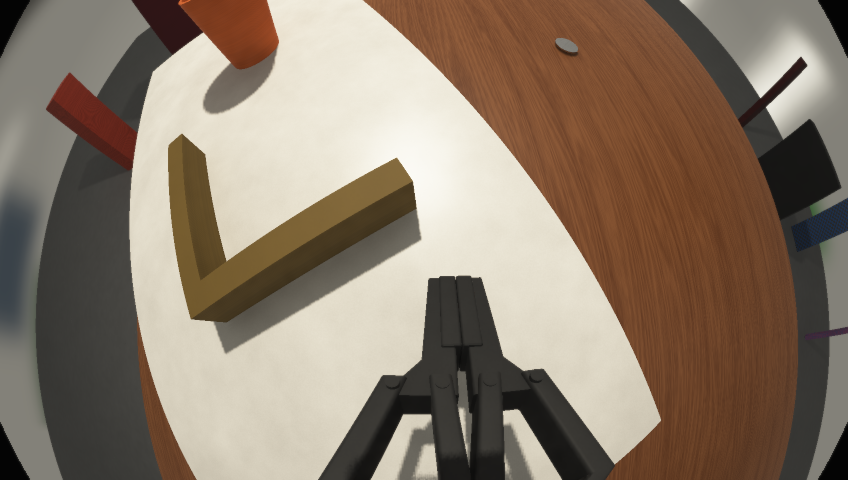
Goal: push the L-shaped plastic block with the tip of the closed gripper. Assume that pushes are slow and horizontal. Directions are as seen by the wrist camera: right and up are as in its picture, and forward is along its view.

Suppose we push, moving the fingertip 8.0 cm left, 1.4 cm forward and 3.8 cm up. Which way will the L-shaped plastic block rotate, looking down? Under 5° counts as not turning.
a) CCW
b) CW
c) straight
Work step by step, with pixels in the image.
The push goes from [454, 290] to [300, 211].
In the image, it goes mostly left.
The center of mass is at [237, 228]. Projected to the push's height, it's at [227, 222].
The push's line passes above the center of mass.
Pushing left, above the center of mass, turns it counterclockwise.
Answer: a

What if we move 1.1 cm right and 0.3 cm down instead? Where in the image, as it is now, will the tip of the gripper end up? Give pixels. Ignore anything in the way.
[479, 296]
